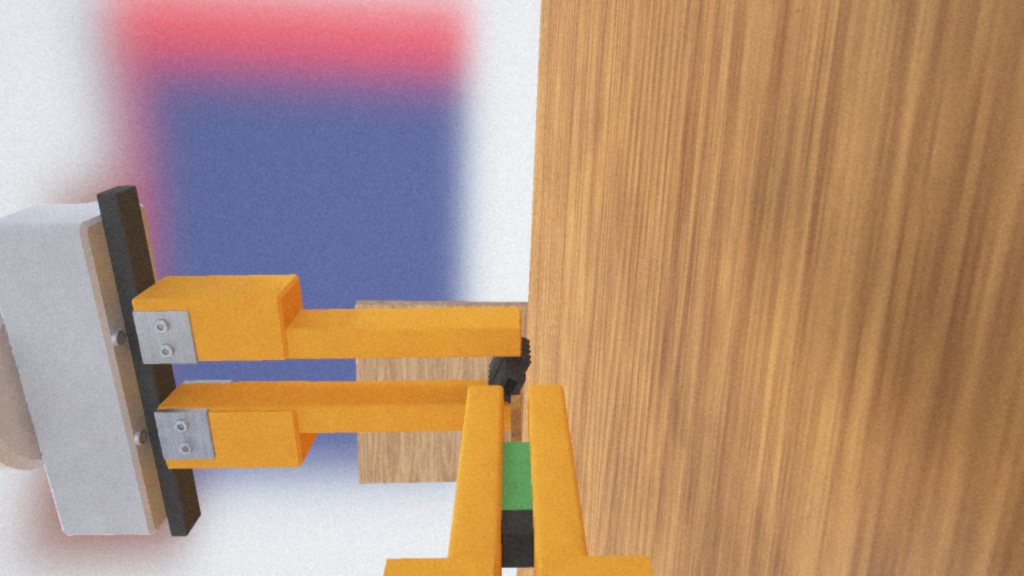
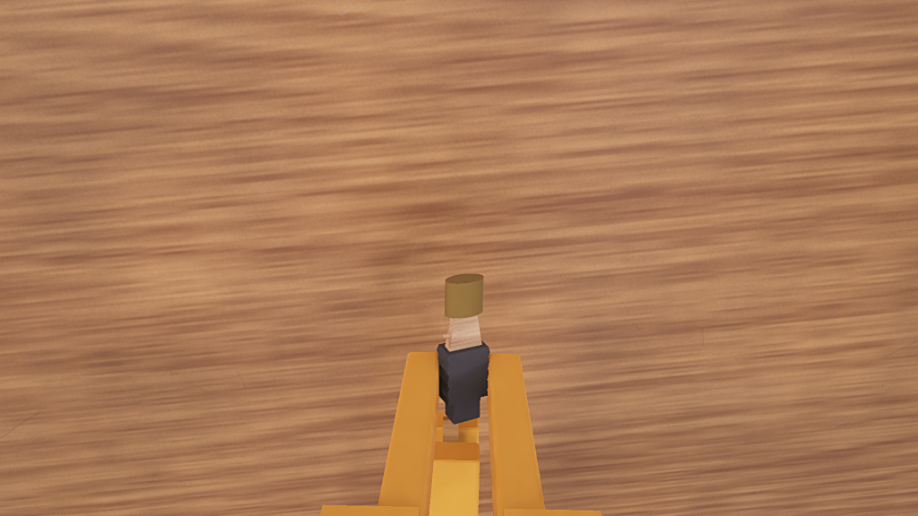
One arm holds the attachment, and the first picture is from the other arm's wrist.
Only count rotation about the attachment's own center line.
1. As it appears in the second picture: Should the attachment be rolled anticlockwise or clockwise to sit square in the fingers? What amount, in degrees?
clockwise, 27°
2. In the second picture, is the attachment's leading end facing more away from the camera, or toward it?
away
